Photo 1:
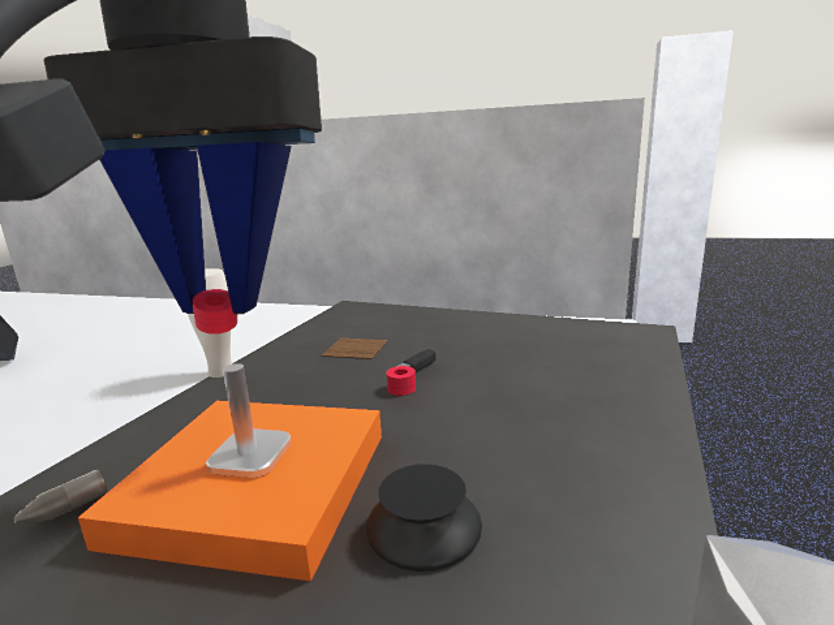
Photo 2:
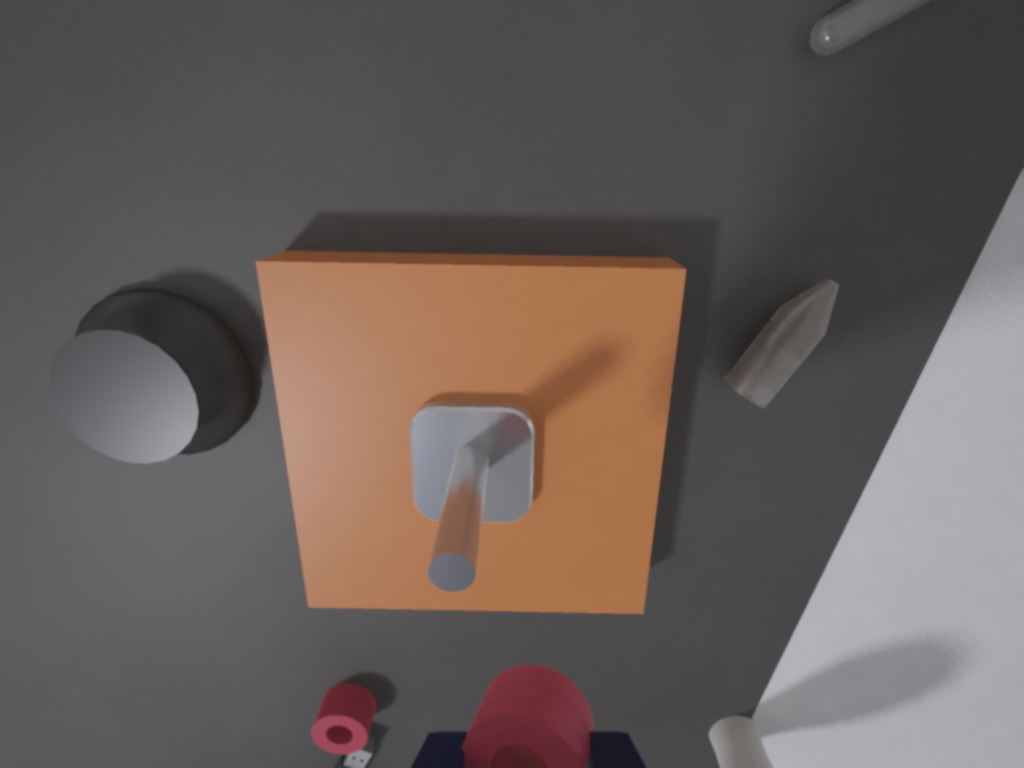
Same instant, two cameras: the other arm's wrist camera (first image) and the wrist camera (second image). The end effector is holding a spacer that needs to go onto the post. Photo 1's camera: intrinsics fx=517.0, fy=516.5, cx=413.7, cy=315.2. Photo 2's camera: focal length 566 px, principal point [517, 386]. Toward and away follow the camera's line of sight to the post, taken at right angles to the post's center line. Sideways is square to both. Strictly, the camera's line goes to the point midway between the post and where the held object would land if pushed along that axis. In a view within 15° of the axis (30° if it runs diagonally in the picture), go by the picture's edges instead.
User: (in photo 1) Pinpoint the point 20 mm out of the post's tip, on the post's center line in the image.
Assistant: [226, 330]

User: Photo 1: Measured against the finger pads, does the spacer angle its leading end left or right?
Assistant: left

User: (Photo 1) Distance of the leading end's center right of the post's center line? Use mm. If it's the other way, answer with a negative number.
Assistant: -4.0

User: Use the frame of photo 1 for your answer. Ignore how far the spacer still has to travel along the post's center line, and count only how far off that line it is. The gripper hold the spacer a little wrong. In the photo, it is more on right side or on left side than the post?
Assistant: Left side

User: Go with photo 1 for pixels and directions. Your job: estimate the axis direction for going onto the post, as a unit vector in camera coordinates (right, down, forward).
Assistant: [0.05, 0.95, 0.32]

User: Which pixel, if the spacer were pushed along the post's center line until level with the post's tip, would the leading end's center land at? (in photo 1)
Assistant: [222, 351]

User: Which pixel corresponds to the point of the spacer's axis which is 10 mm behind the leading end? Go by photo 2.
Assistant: [526, 754]

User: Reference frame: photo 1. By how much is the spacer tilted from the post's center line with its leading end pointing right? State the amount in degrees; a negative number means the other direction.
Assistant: -3.8

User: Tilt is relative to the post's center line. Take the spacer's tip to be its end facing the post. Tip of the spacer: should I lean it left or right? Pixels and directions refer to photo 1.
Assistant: Right.

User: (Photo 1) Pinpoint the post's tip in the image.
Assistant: [233, 367]

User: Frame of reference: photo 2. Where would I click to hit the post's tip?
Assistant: [451, 572]

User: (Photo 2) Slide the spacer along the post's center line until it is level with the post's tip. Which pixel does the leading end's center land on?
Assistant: [536, 646]

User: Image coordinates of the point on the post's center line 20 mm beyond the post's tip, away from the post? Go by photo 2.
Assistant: [438, 649]

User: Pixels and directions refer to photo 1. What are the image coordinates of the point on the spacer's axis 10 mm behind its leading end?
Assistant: [215, 306]

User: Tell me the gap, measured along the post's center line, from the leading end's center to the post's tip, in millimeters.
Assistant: 17.0

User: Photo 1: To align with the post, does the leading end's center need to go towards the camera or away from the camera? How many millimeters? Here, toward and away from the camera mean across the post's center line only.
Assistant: 26.5 mm towards

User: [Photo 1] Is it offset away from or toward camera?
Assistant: Away

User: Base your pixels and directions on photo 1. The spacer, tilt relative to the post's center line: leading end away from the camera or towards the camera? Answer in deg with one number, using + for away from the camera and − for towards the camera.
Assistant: 18.8

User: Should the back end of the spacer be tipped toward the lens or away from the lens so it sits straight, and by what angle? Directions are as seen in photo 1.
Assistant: Away from the lens, 18.8°

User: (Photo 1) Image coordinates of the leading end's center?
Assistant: [216, 322]

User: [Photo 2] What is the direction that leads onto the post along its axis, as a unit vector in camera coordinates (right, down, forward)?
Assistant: [0.01, -0.37, 0.93]

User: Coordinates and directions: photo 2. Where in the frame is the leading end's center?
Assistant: [537, 715]
